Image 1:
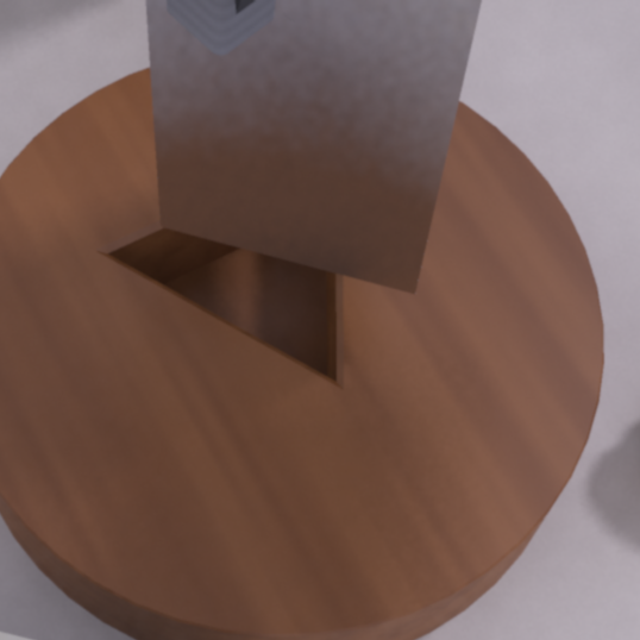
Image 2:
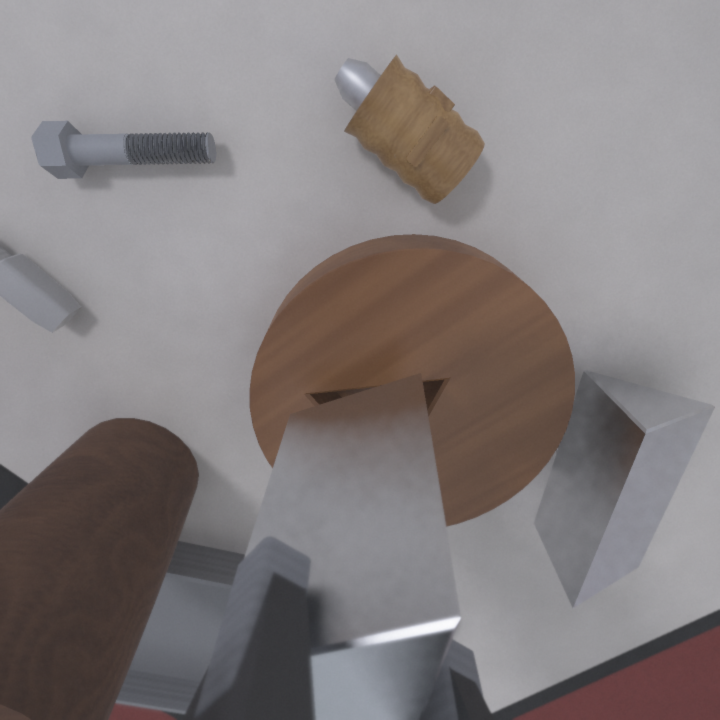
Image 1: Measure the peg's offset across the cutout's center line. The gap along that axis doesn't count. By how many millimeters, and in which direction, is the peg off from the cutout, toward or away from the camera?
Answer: 4 mm away from the camera
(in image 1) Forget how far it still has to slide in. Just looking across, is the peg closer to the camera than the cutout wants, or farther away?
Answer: farther away
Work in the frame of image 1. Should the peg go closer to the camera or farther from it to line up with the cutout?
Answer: Closer
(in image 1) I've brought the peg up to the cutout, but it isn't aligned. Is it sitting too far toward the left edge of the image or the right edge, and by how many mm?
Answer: The right edge, 6 mm
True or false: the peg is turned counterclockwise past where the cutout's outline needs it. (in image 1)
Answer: True
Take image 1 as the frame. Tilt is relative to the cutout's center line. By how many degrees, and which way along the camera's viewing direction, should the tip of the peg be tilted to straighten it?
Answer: 2.6° away from the camera
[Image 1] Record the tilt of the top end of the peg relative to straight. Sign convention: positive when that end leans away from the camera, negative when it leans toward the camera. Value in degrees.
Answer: 2.6°
